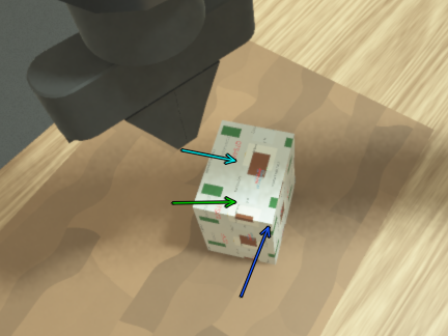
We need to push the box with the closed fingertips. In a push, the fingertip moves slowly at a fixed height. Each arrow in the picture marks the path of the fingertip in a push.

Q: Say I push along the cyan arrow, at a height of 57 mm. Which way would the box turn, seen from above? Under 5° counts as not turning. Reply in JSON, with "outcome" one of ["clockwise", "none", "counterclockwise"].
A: {"outcome": "clockwise"}
